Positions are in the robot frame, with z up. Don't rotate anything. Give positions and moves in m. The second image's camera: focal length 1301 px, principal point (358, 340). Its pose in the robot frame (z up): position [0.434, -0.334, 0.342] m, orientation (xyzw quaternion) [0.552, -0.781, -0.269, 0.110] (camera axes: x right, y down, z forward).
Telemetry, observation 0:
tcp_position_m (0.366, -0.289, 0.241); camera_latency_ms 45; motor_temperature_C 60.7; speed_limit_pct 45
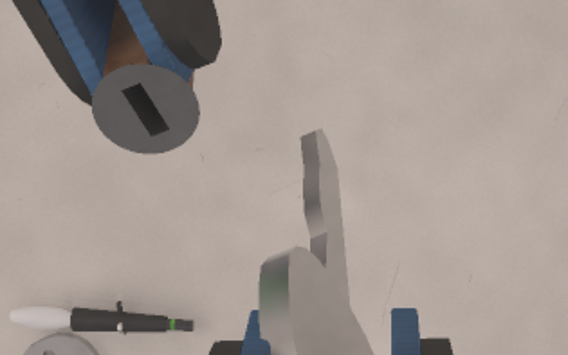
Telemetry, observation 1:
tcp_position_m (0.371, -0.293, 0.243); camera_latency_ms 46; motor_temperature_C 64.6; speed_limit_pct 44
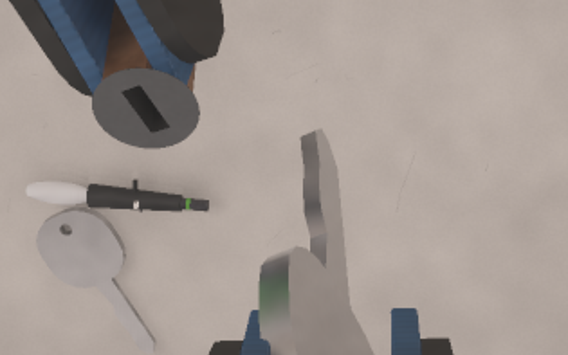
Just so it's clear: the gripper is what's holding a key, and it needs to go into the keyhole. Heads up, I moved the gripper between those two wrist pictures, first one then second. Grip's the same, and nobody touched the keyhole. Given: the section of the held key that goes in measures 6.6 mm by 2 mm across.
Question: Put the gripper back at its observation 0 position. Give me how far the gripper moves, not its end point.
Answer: (-0.005, 0.004, -0.002)

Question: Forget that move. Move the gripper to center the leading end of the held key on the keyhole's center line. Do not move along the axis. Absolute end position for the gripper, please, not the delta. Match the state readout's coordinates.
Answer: (0.382, -0.276, 0.247)

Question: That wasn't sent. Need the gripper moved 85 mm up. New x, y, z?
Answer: (0.371, -0.293, 0.328)

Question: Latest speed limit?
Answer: 44%
